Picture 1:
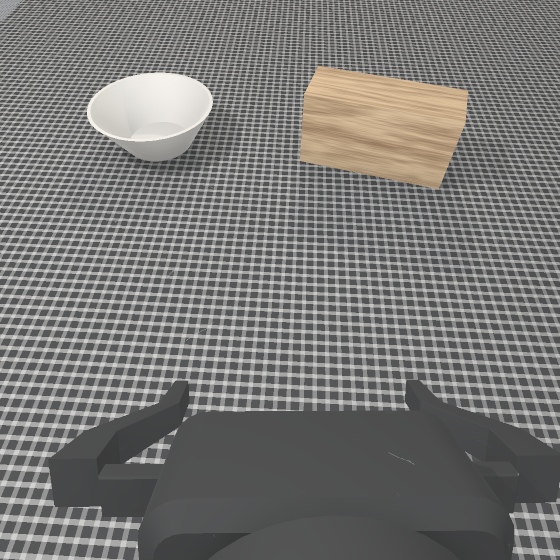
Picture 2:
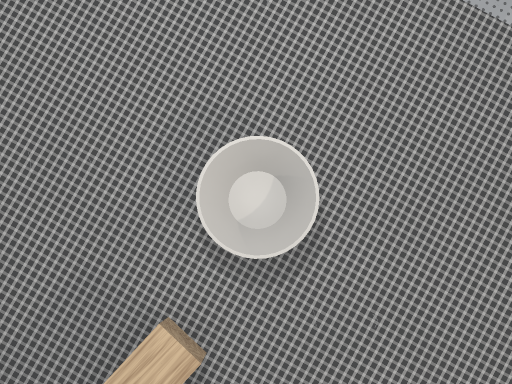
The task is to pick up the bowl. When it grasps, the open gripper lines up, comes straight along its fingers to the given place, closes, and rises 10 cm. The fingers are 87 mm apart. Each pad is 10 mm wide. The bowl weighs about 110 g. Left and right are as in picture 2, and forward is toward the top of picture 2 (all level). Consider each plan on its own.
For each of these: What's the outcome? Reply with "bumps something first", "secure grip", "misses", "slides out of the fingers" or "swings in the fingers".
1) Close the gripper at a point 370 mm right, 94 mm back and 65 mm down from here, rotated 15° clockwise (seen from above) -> misses
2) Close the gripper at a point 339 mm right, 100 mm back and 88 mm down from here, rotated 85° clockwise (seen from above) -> misses
